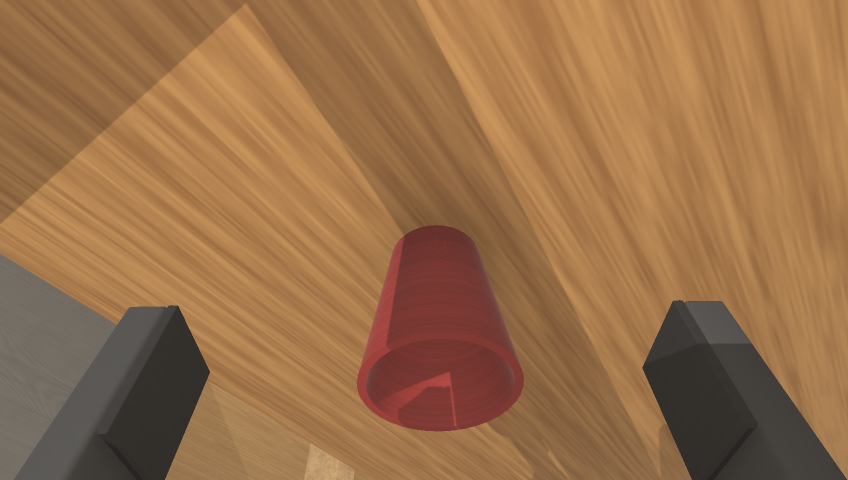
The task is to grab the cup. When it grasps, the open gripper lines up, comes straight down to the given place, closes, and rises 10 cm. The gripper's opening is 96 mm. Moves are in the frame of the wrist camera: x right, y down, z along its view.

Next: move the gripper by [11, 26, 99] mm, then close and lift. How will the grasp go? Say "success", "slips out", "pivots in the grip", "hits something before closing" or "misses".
success

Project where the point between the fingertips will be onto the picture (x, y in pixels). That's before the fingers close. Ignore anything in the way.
[450, 350]
